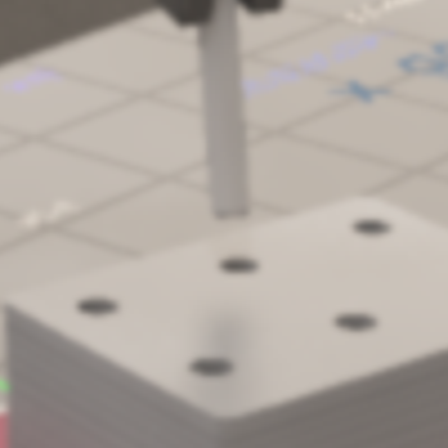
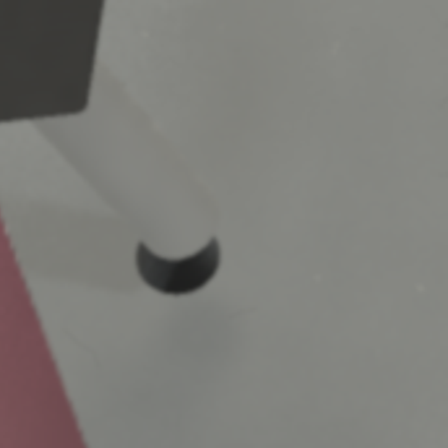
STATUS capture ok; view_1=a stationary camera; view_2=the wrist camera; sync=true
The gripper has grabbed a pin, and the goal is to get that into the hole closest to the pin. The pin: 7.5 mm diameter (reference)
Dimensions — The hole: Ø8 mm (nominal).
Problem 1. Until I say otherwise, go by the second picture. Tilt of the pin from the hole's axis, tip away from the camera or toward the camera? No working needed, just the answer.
toward
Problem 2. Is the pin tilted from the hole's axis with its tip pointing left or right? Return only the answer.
right
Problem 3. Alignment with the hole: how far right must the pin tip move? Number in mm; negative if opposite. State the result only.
-1
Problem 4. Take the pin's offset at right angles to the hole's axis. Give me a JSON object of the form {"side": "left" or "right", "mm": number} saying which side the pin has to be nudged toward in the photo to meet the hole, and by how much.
{"side": "left", "mm": 1}
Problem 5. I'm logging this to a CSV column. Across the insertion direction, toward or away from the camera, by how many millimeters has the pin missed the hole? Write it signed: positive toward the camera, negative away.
3
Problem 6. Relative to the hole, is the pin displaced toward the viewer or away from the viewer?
Toward the viewer
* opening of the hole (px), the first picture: (239, 265)
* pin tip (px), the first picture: (231, 216)
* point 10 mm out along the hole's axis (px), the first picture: (240, 215)
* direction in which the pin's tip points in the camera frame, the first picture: [0.08, 0.97, 0.21]
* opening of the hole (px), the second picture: (177, 256)
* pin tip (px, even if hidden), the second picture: (185, 225)
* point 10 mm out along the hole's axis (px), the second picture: (167, 205)
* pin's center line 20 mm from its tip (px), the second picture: (89, 117)
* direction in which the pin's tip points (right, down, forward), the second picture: [0.44, 0.50, 0.75]
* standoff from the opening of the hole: 11 mm
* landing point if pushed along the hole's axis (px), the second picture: (195, 278)
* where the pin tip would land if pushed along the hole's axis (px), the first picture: (230, 270)
